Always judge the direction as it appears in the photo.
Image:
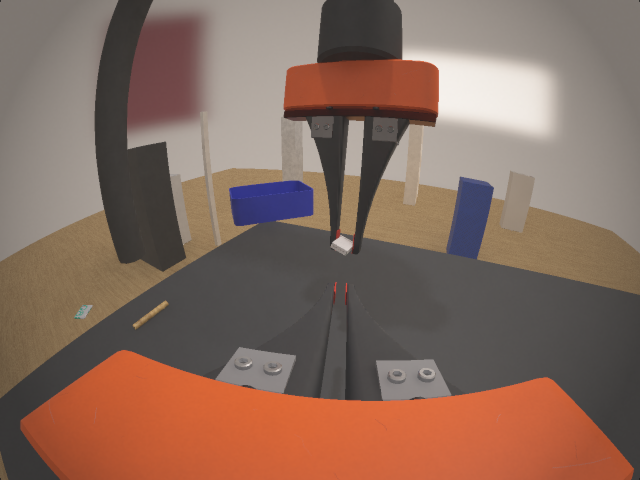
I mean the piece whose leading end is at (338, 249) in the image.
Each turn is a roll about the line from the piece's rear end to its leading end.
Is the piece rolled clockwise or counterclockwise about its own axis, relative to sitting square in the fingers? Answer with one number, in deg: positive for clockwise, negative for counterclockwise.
19
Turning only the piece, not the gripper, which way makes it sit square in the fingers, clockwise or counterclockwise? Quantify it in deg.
19 degrees counterclockwise
